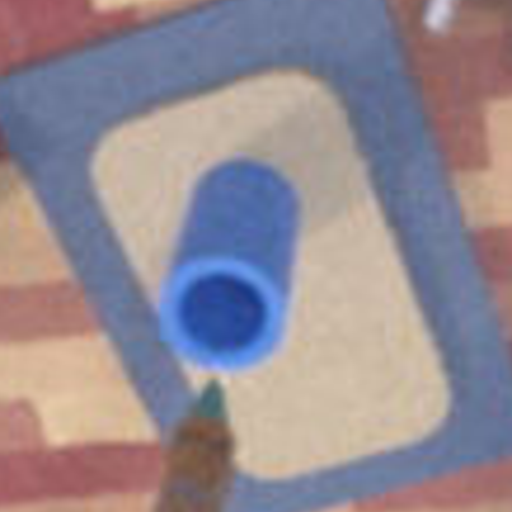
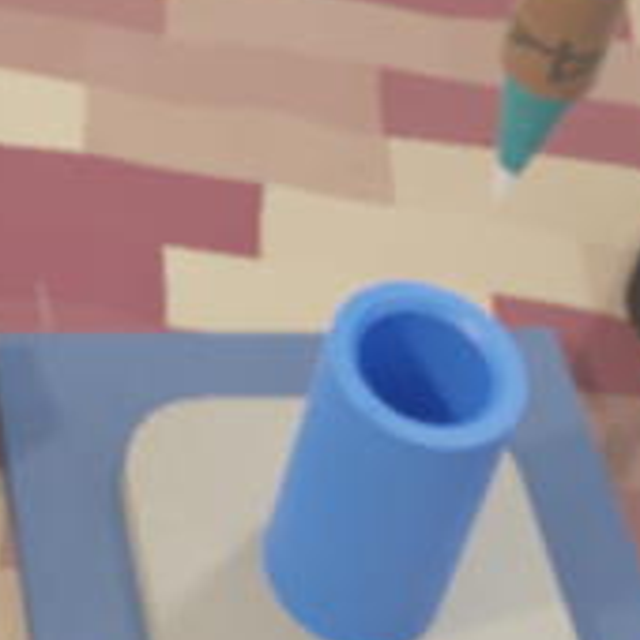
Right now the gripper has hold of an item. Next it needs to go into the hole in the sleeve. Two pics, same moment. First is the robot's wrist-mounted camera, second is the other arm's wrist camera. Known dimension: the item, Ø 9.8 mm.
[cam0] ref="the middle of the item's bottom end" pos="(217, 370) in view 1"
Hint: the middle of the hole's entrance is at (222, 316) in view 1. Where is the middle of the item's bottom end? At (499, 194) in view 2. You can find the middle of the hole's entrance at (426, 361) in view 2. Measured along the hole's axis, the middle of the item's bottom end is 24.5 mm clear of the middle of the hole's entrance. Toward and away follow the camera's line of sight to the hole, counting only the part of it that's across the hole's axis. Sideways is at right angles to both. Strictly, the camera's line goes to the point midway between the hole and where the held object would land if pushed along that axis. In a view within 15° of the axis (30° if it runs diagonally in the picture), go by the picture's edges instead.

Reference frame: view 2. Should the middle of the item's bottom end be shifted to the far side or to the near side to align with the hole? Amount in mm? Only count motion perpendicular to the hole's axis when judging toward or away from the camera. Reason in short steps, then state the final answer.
View 2: leading end at (499, 194), hole at (426, 361)
View 1: leading end at (217, 370), hole at (222, 316)
Let g be the gap along the axis, d the offset away from view 2's camera, and s the offset to the right in view 2
s ≈ 1.2 mm
In view 2 it looks 19.0 mm out along the axis: 0.64 g + 0.77 d = 19.0
In view 1 it looks 8.1 mm out along the axis: 0.49 g - 0.87 d - 0.04 s = 8.1
Solving: g = 24.4 mm, d = 4.4 mm
So: Near side, 4.4 mm

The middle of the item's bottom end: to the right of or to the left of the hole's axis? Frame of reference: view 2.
Right
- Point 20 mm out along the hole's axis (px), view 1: (209, 378)
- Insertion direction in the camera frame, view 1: [0.01, -0.54, 0.84]
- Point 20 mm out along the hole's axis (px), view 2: (467, 246)
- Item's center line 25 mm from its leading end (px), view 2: (559, 31)
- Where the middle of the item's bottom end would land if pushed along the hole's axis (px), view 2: (447, 336)
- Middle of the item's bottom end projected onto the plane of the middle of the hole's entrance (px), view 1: (233, 294)

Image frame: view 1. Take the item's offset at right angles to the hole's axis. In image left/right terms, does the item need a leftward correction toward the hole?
Yes

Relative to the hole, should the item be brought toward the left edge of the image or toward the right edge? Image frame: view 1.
It should be brought toward the left edge.
